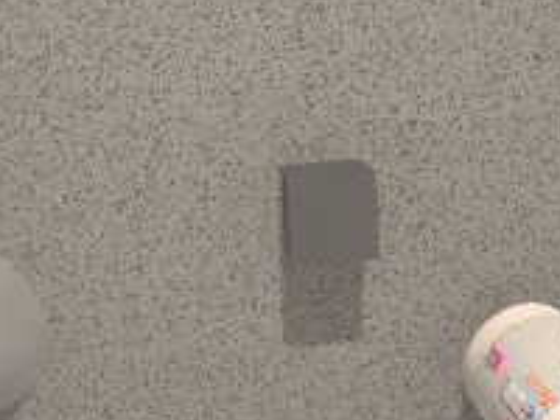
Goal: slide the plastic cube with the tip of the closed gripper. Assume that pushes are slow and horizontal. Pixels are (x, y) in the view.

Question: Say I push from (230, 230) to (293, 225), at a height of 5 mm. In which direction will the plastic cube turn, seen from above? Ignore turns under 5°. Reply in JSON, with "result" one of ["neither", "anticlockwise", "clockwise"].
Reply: {"result": "anticlockwise"}
